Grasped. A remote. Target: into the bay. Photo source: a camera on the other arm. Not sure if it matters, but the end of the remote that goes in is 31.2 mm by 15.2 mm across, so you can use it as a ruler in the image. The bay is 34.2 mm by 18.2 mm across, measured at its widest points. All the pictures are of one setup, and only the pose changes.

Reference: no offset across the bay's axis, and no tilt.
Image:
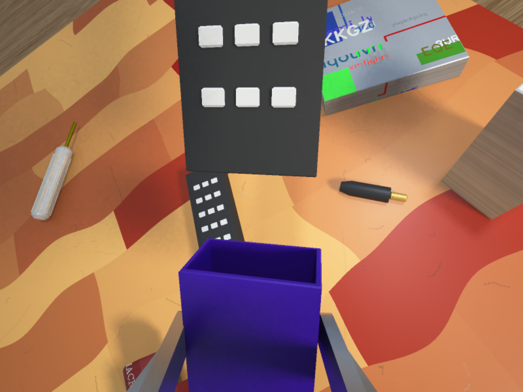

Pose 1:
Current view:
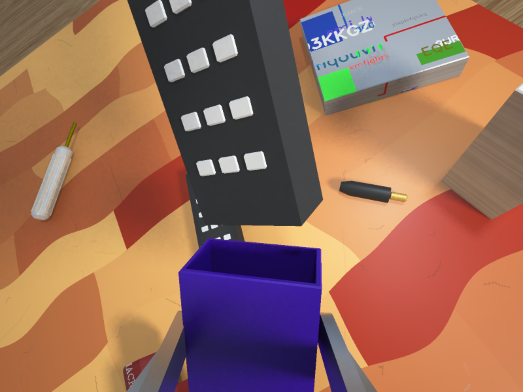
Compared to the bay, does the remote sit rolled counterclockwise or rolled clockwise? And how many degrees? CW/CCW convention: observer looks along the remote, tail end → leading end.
20.0 degrees clockwise

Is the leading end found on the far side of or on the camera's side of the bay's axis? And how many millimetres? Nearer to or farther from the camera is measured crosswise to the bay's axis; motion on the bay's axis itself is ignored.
3.4 mm to the far side

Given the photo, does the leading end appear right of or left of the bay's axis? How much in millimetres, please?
1.9 mm right

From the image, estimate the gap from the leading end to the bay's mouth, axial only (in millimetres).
12.4

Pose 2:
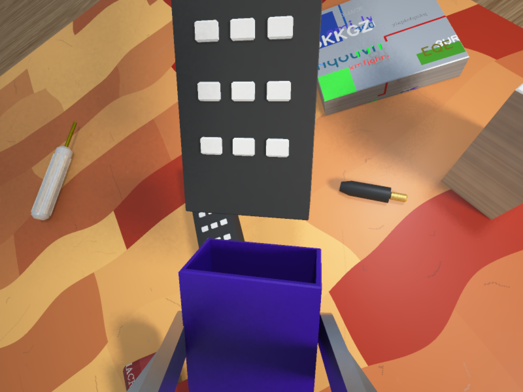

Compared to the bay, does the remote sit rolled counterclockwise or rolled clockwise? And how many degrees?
0.0 degrees

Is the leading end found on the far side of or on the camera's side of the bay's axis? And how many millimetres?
0.8 mm to the far side

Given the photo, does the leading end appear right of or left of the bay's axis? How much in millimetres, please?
1.1 mm left

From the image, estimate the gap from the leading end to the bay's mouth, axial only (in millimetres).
15.4

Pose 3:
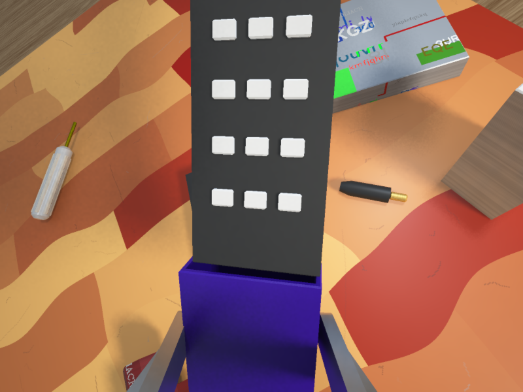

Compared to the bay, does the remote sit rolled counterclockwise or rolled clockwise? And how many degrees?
0.4 degrees clockwise

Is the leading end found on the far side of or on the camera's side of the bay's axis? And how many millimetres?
5.2 mm to the camera's side

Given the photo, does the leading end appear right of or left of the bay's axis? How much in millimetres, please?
1.2 mm right

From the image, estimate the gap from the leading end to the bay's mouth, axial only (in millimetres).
3.1

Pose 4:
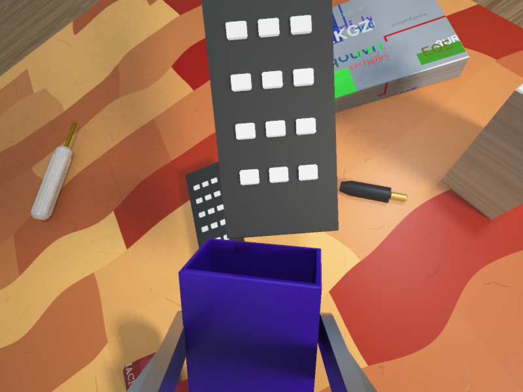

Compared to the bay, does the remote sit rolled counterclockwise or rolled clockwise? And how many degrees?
11.3 degrees counterclockwise

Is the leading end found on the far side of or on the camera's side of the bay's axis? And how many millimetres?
8.1 mm to the far side

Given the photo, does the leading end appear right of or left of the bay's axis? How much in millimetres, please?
7.4 mm right

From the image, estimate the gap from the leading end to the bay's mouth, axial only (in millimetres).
6.4

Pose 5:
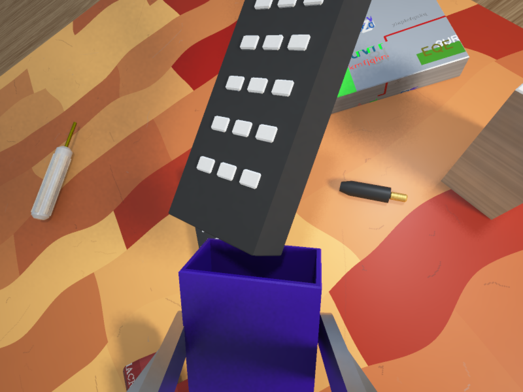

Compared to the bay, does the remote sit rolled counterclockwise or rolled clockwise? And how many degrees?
23.5 degrees clockwise

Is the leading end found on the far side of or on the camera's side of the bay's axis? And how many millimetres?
2.6 mm to the far side

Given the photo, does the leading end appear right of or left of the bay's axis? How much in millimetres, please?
9.1 mm left

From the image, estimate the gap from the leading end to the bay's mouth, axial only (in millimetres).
6.5

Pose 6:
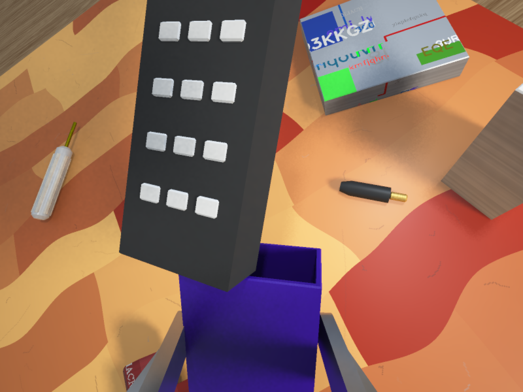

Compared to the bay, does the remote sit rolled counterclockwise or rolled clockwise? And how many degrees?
11.8 degrees clockwise

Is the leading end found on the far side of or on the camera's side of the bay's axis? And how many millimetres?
5.2 mm to the camera's side

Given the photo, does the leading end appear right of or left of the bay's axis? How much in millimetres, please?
17.9 mm left

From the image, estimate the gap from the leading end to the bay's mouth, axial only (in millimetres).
3.0

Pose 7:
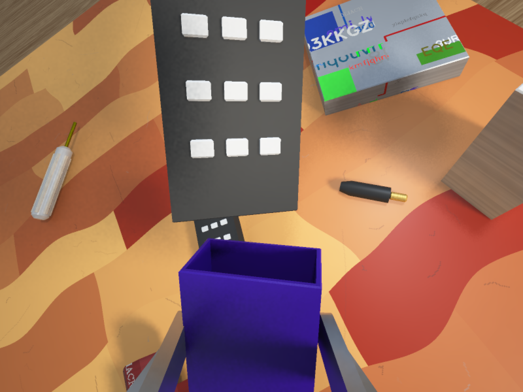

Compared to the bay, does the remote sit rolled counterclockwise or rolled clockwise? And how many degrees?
26.6 degrees counterclockwise

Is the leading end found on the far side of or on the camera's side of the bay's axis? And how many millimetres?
0.8 mm to the far side

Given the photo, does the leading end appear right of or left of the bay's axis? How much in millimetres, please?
6.0 mm left

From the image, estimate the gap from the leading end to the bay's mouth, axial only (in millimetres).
15.4
